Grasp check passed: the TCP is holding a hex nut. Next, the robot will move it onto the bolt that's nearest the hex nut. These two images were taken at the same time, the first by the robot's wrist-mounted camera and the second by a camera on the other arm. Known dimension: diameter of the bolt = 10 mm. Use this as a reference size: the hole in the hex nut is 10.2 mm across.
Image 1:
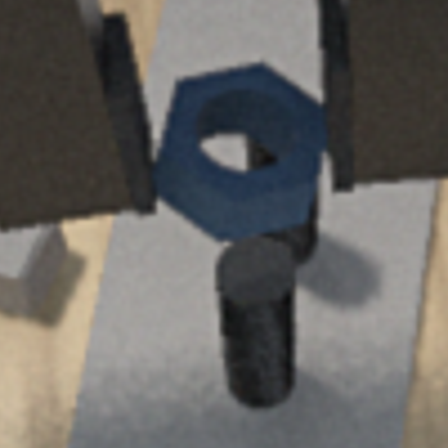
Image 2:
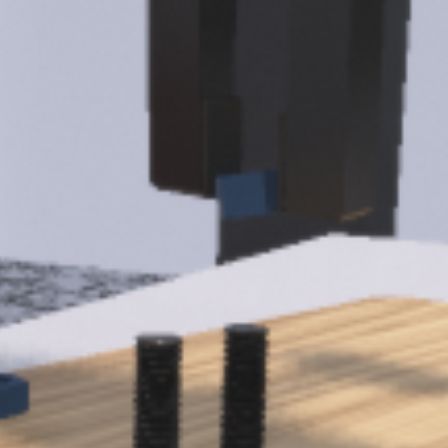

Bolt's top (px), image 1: (255, 268)
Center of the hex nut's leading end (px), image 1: (234, 174)
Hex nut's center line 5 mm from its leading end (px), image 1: (241, 148)
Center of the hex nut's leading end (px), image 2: (260, 214)
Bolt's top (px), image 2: (246, 327)
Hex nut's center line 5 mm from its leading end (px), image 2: (257, 190)
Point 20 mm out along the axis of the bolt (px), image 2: (250, 231)
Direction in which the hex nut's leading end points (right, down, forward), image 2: [0.12, 0.98, 0.16]
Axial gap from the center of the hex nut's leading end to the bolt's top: 23.6 mm
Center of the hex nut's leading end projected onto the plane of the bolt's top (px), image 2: (255, 328)
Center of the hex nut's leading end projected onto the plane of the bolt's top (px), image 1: (241, 275)
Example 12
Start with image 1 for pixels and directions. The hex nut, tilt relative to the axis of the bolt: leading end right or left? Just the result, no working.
Left
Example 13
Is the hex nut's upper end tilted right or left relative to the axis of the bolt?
Right
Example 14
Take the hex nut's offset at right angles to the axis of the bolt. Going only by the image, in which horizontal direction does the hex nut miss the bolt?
Leftward
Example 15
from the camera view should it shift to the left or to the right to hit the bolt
to the right
